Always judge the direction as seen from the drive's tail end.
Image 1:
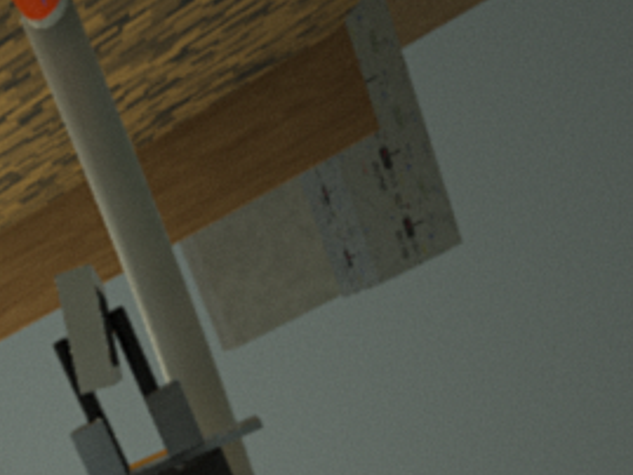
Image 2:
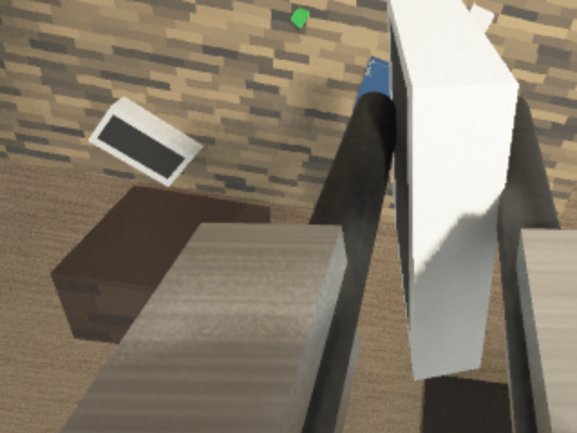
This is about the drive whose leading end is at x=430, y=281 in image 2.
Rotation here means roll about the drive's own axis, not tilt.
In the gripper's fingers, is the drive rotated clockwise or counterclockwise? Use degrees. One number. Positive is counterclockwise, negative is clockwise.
12
